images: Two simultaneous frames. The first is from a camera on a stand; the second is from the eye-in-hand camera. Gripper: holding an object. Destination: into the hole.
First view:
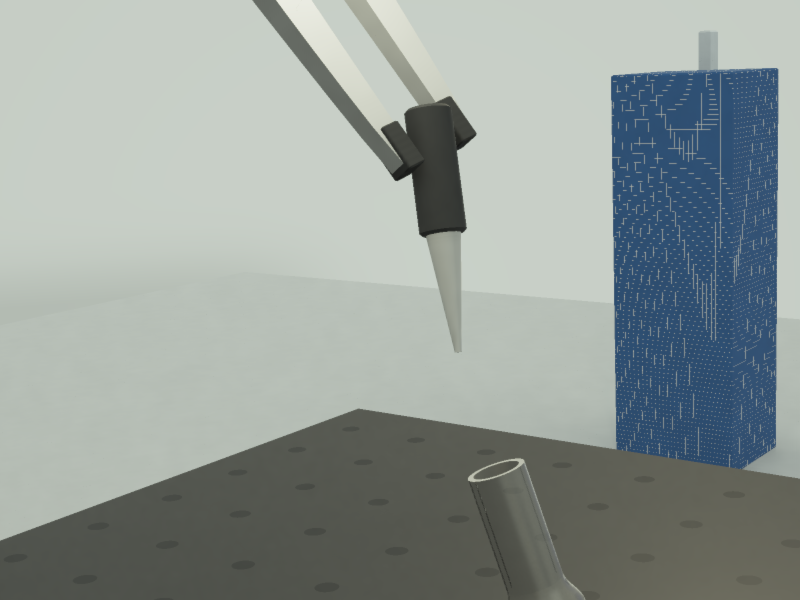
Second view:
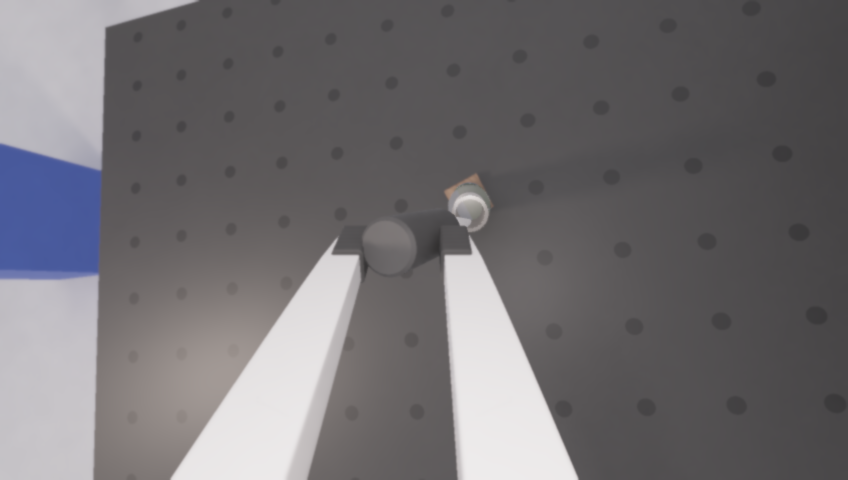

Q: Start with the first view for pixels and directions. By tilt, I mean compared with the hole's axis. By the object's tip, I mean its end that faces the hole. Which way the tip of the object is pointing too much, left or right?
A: It points too much to the left.

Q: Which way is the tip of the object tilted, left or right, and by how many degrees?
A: Left, 11.9 degrees

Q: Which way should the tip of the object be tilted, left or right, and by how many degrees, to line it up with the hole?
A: Right, 11.9 degrees

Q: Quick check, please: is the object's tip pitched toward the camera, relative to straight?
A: Yes

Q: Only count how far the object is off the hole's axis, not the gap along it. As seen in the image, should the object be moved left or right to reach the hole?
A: Left
